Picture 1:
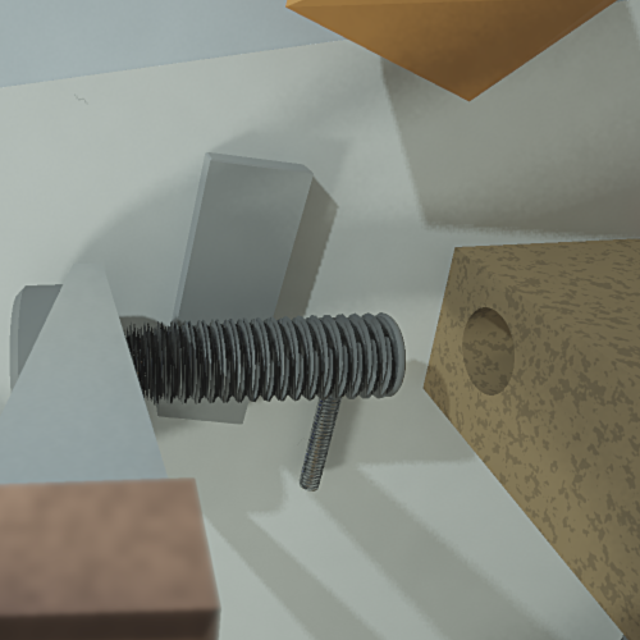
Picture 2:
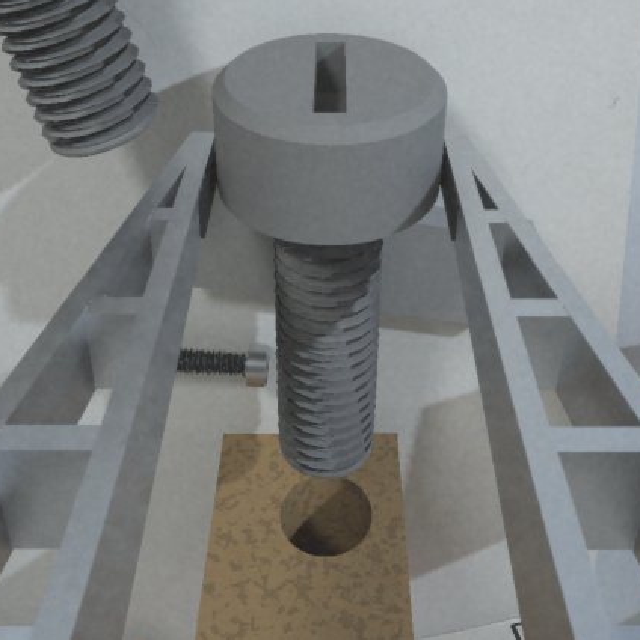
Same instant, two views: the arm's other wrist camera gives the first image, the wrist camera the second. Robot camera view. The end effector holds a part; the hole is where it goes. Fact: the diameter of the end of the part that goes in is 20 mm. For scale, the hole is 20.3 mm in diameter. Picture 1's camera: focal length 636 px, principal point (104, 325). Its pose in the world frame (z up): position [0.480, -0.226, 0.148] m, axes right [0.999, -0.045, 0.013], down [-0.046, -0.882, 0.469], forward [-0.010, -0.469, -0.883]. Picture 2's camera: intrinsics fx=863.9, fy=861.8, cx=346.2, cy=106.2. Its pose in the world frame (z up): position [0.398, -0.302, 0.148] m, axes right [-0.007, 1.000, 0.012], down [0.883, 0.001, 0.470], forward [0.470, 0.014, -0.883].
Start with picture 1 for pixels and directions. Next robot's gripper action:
It's lined up and straight, so slide it straight in.
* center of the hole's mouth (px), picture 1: (486, 351)
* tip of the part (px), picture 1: (387, 355)
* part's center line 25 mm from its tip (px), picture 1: (279, 358)
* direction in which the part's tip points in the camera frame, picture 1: [1.00, -0.04, -0.01]
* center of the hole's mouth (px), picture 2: (326, 513)
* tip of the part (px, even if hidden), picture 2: (326, 441)
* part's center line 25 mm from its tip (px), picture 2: (327, 351)
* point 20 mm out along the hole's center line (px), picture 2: (325, 450)
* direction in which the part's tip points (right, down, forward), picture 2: [-0.02, 0.88, 0.47]
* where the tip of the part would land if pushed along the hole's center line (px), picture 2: (326, 513)
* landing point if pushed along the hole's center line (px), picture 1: (486, 350)
